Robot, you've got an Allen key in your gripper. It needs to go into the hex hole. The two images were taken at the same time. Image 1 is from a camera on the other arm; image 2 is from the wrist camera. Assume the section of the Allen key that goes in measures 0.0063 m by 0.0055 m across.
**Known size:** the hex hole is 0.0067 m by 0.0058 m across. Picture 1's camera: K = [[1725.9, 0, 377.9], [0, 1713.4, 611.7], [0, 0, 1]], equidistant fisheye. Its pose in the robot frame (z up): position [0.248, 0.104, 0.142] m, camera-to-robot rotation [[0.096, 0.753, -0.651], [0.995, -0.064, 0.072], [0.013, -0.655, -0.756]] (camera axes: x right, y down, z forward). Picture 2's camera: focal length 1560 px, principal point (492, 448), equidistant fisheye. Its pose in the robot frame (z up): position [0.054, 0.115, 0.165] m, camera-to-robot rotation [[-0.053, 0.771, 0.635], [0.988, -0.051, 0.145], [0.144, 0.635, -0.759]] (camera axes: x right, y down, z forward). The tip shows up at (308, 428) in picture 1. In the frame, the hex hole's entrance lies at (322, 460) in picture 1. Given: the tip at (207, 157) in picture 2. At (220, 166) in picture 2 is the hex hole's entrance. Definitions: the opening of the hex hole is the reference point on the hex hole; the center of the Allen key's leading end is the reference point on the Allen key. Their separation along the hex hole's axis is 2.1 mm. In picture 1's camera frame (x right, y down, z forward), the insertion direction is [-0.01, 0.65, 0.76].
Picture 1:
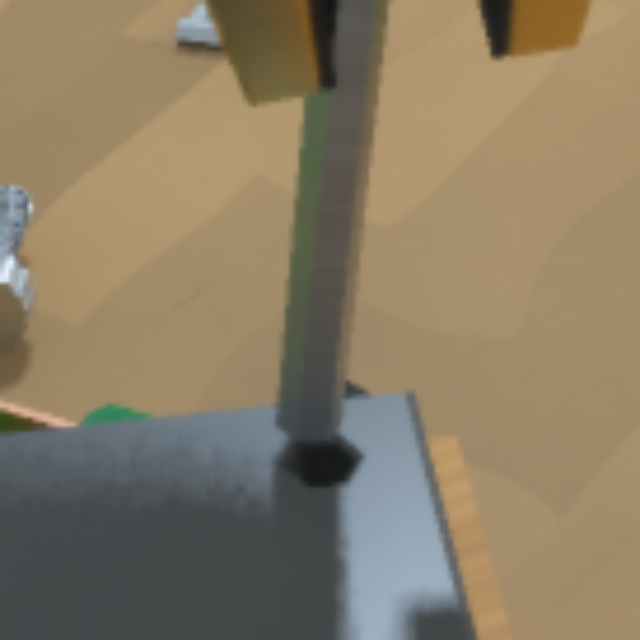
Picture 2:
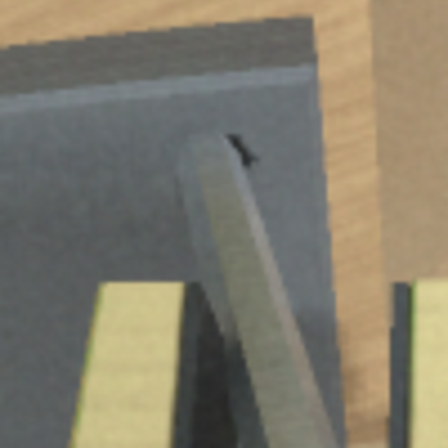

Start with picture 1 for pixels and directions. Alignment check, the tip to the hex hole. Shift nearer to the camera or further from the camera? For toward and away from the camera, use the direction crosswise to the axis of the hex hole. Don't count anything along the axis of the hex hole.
Nearer

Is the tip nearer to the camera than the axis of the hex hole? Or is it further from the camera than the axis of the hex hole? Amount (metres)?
0.0022 m further

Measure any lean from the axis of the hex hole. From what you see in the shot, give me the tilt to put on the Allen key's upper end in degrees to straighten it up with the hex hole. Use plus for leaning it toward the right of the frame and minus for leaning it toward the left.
-5.6°

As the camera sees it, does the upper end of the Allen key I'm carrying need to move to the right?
No

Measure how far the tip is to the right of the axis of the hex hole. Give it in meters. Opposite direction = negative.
-0.0013

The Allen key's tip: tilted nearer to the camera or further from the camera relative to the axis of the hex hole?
Nearer

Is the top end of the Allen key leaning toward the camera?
No
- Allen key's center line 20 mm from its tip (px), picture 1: (326, 243)
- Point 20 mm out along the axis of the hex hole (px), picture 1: (320, 297)
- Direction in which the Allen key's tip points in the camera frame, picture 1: [-0.10, 0.77, 0.63]
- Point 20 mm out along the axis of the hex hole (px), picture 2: (220, 274)
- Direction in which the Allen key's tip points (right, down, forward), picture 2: [-0.25, -0.50, 0.83]
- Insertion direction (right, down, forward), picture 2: [-0.14, -0.63, 0.76]
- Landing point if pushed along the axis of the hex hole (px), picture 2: (207, 147)
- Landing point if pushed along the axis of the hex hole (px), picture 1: (308, 444)
